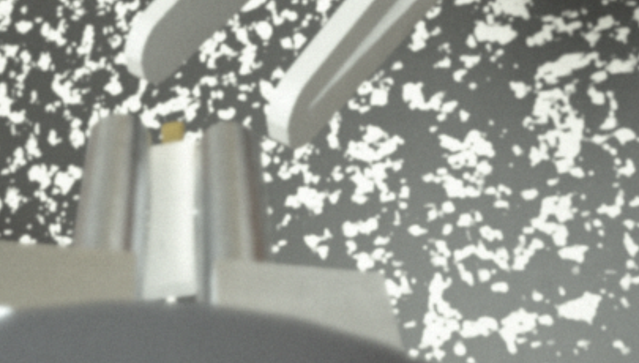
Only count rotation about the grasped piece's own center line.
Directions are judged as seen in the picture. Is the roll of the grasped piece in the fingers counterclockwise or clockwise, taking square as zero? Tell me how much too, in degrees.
counterclockwise, 17.1°
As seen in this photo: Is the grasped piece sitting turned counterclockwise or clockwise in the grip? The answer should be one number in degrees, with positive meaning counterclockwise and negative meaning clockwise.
17.1
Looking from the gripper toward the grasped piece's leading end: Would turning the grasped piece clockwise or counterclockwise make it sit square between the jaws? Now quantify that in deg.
clockwise, 17.1°
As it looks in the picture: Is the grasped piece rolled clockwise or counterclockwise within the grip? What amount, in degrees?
counterclockwise, 17.1°
